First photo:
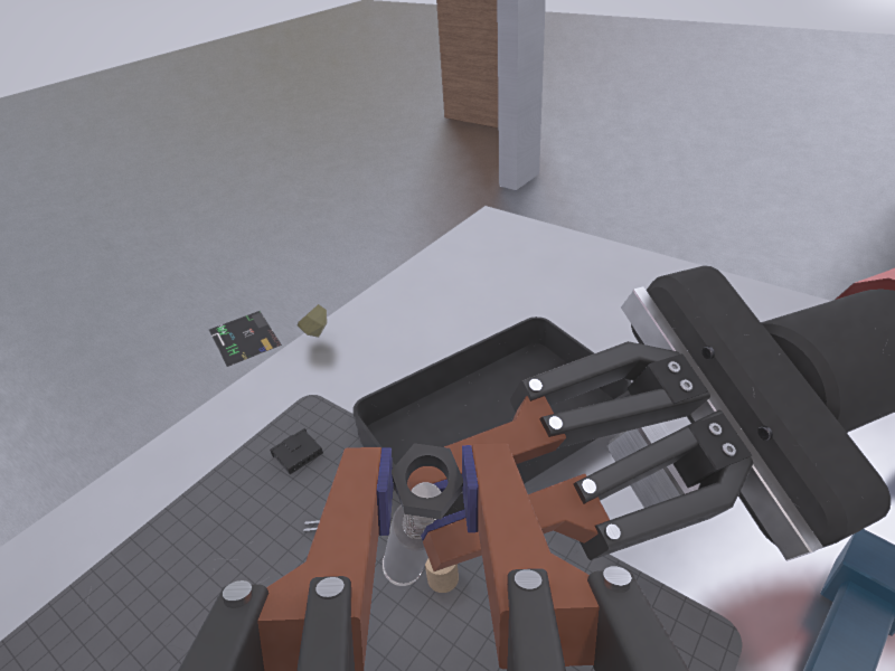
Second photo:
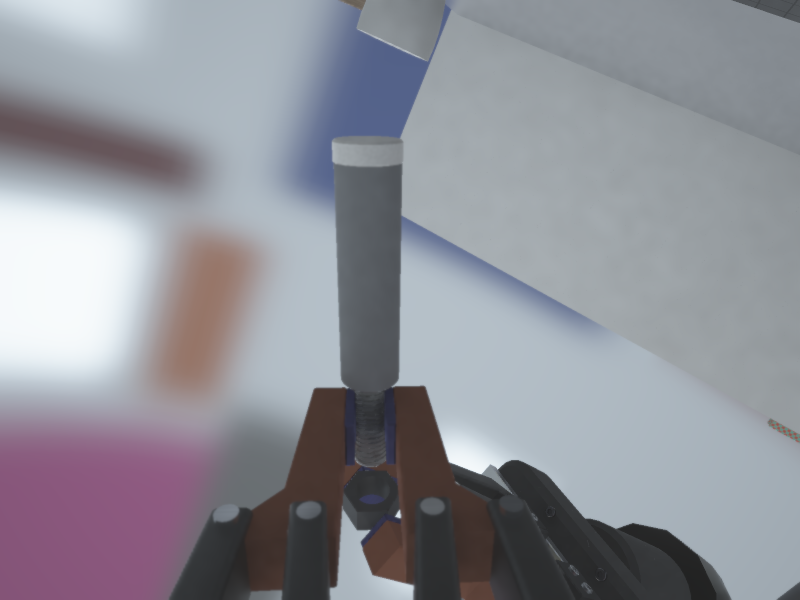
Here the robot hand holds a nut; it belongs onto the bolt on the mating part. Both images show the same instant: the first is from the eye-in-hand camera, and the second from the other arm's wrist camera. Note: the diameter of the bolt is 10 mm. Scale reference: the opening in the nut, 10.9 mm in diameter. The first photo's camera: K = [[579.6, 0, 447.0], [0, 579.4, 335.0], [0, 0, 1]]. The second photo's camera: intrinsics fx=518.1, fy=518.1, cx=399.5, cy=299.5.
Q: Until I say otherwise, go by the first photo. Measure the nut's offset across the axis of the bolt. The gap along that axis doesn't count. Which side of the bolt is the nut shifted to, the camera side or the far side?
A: The camera side, 1.1 mm.
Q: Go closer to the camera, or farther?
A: Farther.
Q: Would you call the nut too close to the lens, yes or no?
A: Yes
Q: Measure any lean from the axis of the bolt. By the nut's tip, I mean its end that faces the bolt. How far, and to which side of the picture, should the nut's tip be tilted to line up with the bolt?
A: 6° to the left
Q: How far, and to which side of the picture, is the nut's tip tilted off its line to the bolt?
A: 6° to the right
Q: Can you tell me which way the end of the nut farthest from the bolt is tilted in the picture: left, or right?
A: Left
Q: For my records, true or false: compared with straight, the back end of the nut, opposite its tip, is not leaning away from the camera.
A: True
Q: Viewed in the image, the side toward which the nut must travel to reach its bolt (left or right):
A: Right
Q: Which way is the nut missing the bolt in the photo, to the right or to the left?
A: It's missing it to the left.
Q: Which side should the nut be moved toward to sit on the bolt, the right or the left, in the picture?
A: right
